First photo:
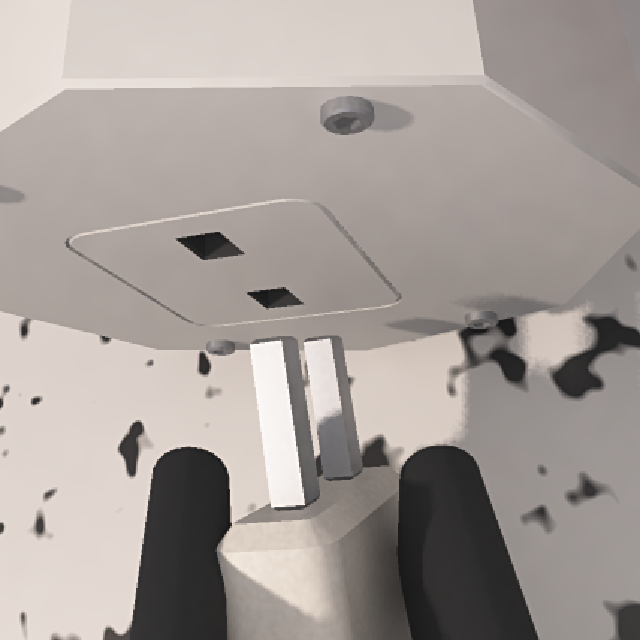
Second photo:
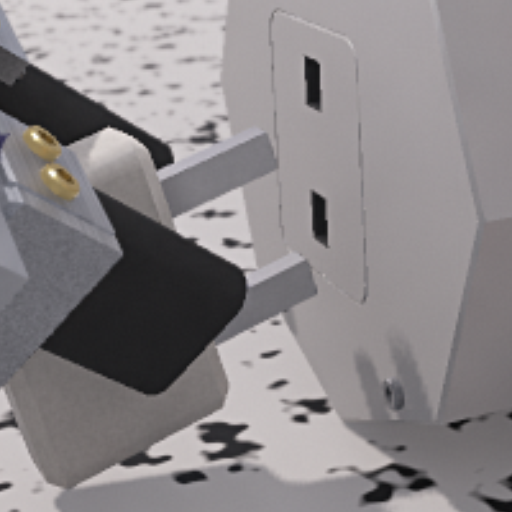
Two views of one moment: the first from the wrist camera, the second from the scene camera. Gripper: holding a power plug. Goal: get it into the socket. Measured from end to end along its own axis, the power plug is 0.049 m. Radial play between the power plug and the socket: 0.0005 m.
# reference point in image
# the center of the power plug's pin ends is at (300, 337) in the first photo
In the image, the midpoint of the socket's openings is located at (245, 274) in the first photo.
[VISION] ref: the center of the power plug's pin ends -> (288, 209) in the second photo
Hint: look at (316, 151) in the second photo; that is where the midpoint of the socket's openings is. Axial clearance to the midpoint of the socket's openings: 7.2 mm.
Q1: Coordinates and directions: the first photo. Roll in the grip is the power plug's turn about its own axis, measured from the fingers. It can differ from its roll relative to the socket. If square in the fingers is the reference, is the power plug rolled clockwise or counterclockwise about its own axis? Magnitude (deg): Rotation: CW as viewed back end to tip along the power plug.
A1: Counterclockwise, 20°
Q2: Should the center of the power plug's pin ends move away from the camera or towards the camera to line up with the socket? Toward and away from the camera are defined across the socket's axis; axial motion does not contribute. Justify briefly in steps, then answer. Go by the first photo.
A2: The first photo: tip at (300, 337), socket at (245, 274)
The second photo: tip at (288, 209), socket at (316, 151)
Let g be the gap along the axis, d the offset away from the first photo's camera, and s the offset to the right in the first photo
s ≈ 7.0 mm
In the first photo it looks 8.2 mm out along the axis: 0.94 g + 0.33 d - 0.01 s = 8.2
In the second photo it looks 8.0 mm across the axis (down is positive): 0.78 d + 0.62 s = 8.0
Solving: g = 7.2 mm, d = 4.7 mm
Answer: Towards
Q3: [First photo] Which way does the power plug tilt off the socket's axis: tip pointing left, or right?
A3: Left
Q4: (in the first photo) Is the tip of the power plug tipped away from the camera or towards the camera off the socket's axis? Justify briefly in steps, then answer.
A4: If it were straight, the power plug would be seen about 75° from end-on
It's seen about 88° from end-on
Its back end leans 88 - 75 = 13° away from the camera, so its tip points towards the camera
Answer: Towards
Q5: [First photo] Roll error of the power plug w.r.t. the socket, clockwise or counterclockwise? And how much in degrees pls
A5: Clockwise, 1°
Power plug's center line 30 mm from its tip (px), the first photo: (337, 588)
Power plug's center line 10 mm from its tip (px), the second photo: (231, 237)
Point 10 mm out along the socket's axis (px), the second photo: (257, 161)
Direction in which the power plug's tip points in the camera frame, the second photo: [0.86, -0.37, 0.34]
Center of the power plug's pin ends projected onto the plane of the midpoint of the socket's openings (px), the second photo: (331, 202)
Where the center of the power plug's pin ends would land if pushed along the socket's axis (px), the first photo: (298, 285)
